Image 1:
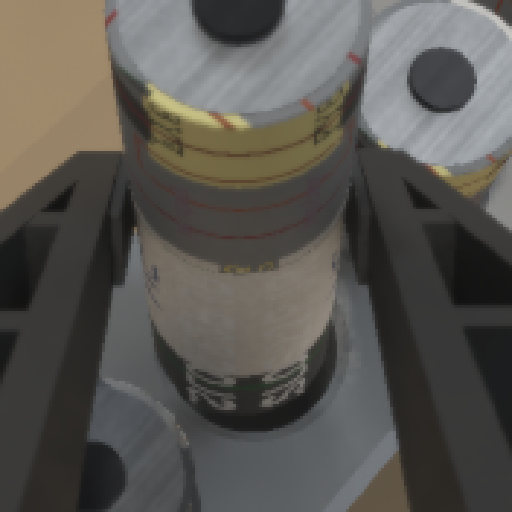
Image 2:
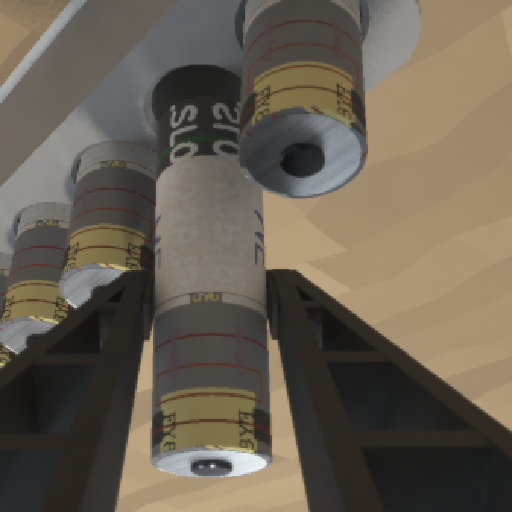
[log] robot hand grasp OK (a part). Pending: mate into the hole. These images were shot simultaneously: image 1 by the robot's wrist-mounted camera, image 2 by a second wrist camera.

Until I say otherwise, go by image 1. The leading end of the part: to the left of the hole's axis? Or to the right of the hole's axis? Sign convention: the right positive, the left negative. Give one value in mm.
-1.7
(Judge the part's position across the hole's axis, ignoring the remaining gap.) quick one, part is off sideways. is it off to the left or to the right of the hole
to the left
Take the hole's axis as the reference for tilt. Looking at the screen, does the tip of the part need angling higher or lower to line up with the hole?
Higher
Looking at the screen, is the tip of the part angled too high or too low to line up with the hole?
Too low
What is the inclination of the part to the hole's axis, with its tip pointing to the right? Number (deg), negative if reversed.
3
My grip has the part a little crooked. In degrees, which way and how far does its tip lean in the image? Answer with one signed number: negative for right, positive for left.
-3°
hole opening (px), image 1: (252, 344)
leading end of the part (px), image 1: (241, 333)
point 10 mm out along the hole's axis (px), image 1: (257, 324)
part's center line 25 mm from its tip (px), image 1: (240, 247)
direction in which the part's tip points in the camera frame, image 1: [0.01, 0.36, 0.93]
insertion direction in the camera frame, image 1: [-0.05, 0.24, 0.97]
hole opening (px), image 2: (202, 111)
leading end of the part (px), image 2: (209, 129)
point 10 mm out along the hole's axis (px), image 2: (199, 147)
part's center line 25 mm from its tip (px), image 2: (209, 236)
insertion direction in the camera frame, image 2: [0.05, -0.88, 0.48]
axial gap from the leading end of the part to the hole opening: 4.8 mm
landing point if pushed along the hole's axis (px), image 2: (210, 112)
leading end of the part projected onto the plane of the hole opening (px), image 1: (238, 343)
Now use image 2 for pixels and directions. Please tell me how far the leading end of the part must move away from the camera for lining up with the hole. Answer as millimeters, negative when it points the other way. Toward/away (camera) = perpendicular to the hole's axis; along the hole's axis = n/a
-0.1
